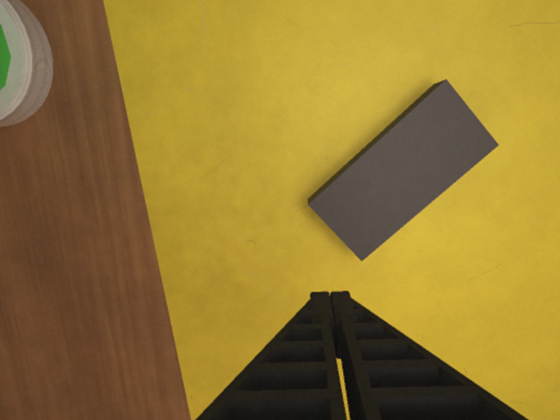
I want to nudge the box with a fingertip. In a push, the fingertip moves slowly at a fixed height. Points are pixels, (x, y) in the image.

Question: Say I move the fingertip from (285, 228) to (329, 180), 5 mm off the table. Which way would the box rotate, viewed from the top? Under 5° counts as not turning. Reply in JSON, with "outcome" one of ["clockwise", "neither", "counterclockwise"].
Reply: {"outcome": "clockwise"}
